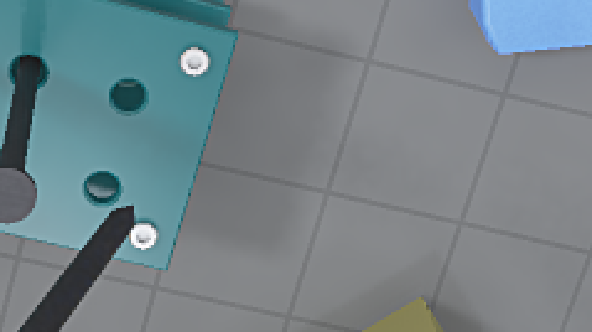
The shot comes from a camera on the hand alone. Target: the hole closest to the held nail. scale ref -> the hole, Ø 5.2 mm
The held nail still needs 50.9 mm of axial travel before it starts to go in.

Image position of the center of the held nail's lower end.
[132, 206]

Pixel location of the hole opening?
[128, 97]

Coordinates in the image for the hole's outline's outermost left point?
[111, 97]

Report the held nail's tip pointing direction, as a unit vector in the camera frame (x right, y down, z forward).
[0.21, -0.26, 0.94]

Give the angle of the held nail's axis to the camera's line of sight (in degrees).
26°

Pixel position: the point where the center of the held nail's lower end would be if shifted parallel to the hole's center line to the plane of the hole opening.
[128, 74]

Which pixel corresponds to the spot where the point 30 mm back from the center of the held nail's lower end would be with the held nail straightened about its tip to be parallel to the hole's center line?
[135, 323]

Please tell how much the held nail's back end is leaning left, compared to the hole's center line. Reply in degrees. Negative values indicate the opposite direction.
16

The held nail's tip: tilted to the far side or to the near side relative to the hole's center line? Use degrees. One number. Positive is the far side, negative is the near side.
2

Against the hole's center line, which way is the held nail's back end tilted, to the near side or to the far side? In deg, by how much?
near side, 2°

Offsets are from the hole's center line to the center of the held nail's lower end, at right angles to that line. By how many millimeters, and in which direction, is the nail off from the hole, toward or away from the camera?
3.6 mm toward the camera

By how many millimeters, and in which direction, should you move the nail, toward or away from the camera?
3.6 mm away from the camera
